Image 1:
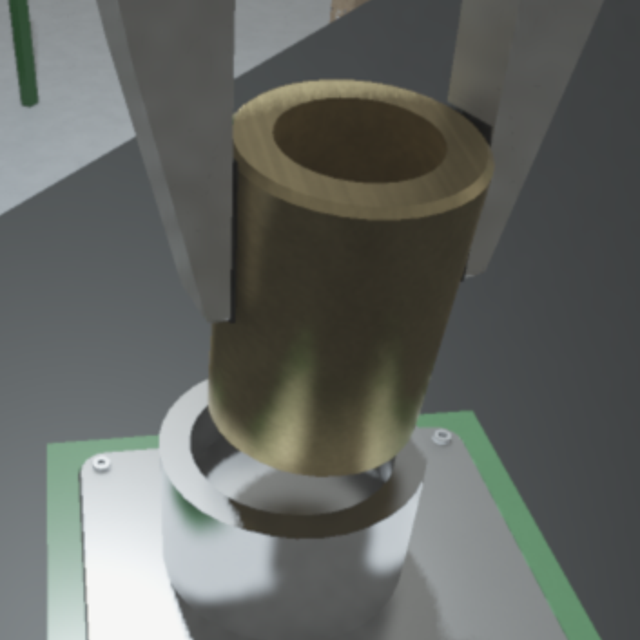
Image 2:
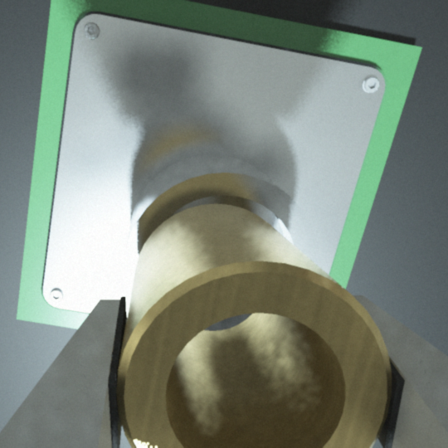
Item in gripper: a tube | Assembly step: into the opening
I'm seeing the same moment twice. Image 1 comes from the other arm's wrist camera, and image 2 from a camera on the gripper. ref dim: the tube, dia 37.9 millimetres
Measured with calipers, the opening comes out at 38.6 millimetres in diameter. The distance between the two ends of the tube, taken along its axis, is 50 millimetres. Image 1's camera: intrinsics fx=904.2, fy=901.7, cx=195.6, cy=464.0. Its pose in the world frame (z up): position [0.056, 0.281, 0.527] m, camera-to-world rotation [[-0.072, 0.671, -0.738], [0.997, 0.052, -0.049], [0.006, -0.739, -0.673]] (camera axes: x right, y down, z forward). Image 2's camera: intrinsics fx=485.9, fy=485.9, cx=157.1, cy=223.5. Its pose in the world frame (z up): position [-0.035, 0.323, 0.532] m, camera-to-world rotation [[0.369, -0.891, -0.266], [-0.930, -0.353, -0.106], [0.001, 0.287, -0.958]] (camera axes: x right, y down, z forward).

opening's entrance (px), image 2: (221, 268)
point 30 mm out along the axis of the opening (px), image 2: (240, 325)
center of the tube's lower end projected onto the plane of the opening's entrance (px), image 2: (209, 267)
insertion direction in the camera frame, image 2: [0.00, -0.29, 0.96]
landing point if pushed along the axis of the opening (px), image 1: (307, 439)

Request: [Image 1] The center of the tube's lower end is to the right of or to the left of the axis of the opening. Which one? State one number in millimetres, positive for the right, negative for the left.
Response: 2.8

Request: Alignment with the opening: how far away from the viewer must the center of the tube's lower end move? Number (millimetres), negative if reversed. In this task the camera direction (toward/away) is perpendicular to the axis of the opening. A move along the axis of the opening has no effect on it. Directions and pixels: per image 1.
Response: -1.0

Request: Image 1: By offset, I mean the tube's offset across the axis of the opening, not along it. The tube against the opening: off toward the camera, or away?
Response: away
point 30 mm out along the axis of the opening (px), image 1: (305, 304)
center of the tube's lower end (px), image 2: (213, 282)
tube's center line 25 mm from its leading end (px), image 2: (228, 324)
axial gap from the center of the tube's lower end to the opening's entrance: 9.8 mm
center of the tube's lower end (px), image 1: (311, 398)
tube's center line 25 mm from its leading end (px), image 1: (332, 285)
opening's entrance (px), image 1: (291, 441)

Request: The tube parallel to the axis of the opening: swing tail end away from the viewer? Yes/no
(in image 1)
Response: yes

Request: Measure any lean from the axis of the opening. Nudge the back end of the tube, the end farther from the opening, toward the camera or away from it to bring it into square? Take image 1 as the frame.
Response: Away from it

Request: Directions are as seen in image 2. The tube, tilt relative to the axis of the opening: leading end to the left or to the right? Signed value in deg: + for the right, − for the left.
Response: -2

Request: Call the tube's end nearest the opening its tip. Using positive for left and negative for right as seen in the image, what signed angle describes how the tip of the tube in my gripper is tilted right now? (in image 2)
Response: 2°
